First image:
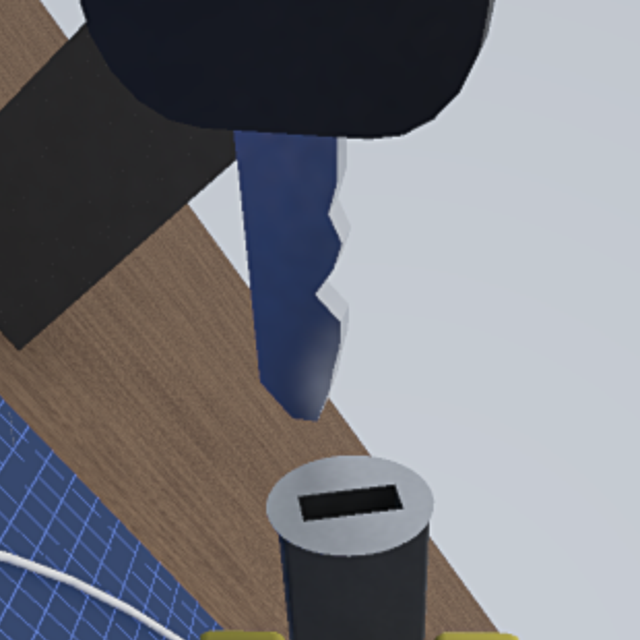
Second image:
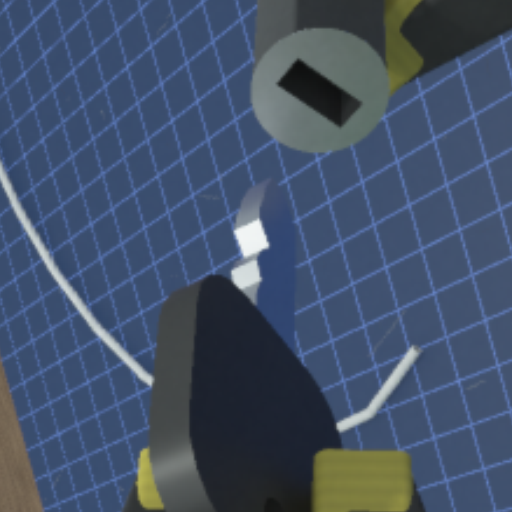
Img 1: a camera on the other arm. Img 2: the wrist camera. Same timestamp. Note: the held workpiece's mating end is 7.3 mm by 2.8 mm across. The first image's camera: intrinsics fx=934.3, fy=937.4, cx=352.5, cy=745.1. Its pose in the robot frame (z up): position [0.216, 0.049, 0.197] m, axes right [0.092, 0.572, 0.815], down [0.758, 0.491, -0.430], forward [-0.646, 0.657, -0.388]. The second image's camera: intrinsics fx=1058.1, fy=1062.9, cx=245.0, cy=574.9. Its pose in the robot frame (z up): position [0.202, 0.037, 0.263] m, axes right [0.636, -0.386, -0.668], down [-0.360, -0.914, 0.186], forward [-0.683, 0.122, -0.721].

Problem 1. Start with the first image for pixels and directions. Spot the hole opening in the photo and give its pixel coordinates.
[350, 503]

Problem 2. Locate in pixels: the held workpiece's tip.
[309, 411]

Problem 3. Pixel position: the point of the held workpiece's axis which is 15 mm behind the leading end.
[297, 223]

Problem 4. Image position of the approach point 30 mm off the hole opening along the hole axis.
[334, 39]

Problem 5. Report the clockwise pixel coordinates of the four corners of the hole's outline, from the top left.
[297, 496], [395, 484], [403, 509], [303, 522]

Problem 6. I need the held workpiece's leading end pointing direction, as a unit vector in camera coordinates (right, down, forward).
[0.02, 0.62, 0.78]

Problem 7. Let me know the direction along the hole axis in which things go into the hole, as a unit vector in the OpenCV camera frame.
[0.03, 0.65, 0.76]

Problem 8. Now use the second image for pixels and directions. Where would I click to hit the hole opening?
[319, 93]

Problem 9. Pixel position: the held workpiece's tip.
[266, 190]

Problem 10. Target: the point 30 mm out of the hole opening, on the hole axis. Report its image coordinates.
[315, 329]

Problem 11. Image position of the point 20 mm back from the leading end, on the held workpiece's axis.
[262, 332]

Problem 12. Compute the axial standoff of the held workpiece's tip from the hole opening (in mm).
2.0

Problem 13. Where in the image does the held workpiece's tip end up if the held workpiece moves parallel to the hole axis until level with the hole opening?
[267, 177]

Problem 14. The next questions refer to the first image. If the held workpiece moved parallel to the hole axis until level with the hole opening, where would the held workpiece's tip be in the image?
[310, 432]

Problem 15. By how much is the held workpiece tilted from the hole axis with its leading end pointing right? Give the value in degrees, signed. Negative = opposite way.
0

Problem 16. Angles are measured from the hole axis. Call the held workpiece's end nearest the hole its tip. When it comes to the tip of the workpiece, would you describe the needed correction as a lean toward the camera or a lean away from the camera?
Toward

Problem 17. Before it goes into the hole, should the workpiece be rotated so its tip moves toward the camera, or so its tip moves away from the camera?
It should be rotated so its tip moves toward the camera.

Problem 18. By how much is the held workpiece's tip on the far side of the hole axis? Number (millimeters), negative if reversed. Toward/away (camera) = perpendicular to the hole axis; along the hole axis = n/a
+10.6

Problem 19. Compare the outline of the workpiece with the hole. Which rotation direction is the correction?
Counterclockwise

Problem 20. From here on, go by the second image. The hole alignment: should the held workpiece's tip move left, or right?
Right

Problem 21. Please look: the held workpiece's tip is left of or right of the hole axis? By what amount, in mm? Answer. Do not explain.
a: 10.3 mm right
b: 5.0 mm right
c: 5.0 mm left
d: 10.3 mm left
c

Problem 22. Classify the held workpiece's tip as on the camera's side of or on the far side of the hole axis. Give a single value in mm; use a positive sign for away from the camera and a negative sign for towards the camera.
+9.8

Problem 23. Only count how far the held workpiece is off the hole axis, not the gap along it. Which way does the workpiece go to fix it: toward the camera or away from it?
Toward the camera, 9.8 mm.
